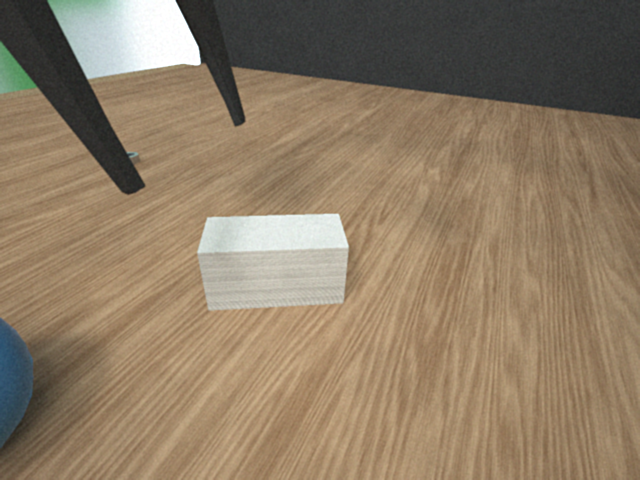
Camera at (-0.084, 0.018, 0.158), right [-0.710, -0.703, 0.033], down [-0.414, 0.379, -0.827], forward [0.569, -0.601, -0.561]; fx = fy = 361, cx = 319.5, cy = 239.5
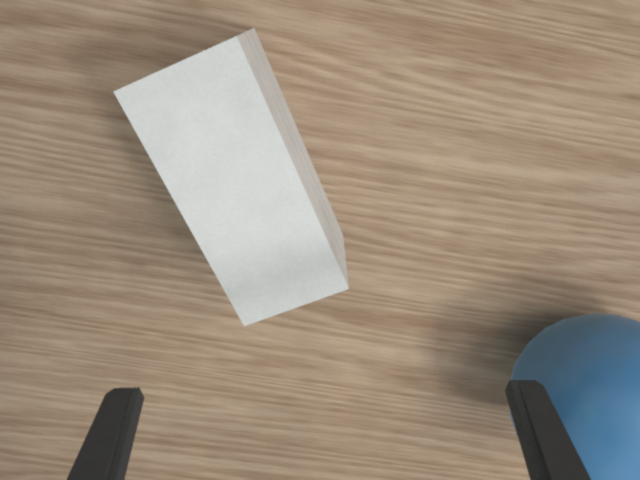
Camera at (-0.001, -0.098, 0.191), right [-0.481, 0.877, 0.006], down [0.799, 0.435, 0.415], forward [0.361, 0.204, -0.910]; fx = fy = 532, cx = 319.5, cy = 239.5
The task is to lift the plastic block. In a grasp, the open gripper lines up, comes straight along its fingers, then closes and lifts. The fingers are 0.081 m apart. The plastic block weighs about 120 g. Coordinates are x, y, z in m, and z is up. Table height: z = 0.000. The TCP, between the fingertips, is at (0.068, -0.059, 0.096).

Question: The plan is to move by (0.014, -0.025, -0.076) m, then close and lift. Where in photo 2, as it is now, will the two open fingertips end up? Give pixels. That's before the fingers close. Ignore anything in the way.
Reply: (125, 248) and (354, 243)

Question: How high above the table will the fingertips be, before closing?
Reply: 0.020 m

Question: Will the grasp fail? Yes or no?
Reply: No

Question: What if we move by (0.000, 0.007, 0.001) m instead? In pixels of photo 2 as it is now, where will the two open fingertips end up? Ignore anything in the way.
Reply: (171, 406) and (533, 399)
